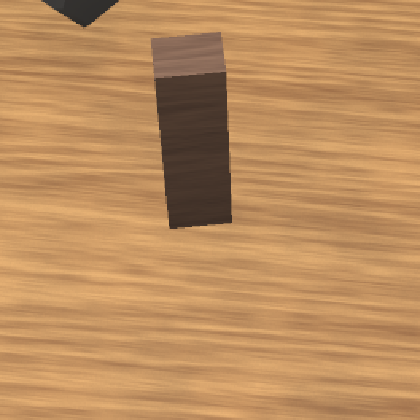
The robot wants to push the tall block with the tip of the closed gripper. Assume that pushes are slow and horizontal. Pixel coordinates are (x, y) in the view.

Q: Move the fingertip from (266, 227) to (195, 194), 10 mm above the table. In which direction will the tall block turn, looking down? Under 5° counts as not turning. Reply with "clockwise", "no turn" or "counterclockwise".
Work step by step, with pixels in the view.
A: In the view, it goes mostly left.
The center of mass is at (193, 136). Projected to the push's height, it's at (197, 195).
The push's line passes through the center of mass.
Pushing left, through the center of mass, slides it with almost no turn.
Answer: no turn
